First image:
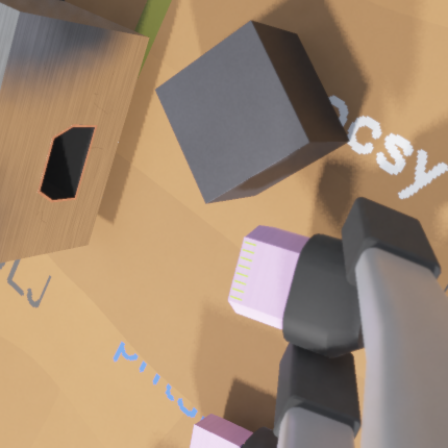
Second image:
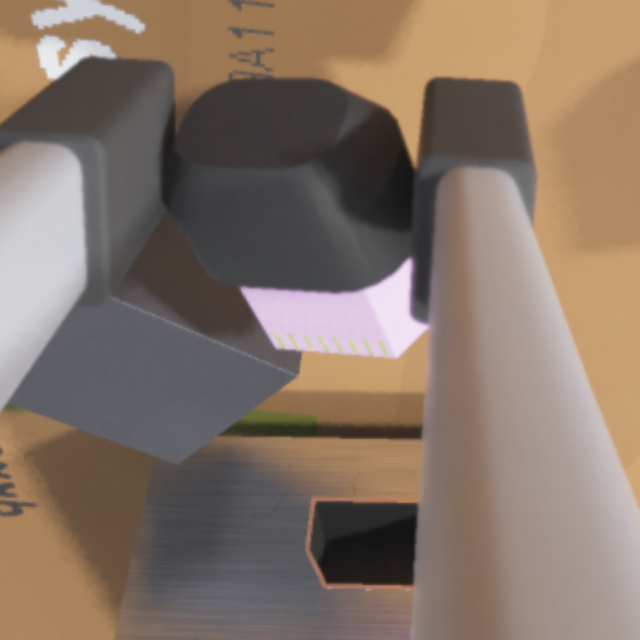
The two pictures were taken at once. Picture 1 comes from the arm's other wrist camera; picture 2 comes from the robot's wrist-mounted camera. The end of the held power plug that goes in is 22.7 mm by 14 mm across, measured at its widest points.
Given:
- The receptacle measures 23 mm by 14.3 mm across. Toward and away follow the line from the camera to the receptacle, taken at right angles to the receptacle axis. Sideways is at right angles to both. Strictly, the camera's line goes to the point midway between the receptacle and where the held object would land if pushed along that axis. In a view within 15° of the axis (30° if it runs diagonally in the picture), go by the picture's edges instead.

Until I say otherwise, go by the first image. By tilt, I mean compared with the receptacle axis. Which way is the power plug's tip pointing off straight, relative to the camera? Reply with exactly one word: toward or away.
away
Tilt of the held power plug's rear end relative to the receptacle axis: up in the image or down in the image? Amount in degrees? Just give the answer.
10° up
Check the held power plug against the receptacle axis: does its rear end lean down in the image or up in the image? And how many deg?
10° up
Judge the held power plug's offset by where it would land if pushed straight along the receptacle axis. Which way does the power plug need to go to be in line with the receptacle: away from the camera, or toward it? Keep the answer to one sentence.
It needs to go toward the camera.
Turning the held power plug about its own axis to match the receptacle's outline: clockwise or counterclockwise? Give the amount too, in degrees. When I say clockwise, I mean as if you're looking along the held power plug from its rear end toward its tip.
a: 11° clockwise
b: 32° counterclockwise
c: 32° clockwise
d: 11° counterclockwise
d
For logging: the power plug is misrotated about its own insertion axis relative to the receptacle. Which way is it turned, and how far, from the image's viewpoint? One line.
clockwise 11 degrees
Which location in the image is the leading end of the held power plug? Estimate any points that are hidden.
[249, 268]
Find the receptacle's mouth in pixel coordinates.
[66, 163]
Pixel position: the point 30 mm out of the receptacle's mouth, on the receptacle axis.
[142, 206]
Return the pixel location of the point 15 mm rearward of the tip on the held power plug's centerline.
[301, 285]
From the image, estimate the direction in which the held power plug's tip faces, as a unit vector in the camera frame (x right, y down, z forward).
[-0.88, -0.21, 0.43]
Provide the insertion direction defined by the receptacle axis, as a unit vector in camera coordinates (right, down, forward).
[-0.83, -0.39, 0.39]
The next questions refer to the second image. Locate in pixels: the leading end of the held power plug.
[351, 306]
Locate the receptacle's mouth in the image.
[378, 542]
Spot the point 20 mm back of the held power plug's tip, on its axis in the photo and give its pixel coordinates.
[302, 206]
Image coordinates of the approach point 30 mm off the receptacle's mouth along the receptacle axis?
[364, 456]
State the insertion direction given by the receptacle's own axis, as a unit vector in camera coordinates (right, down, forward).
[0.02, 0.68, 0.73]
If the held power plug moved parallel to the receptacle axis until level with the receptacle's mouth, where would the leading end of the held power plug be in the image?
[385, 532]
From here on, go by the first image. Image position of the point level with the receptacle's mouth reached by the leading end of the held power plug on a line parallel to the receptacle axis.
[70, 166]
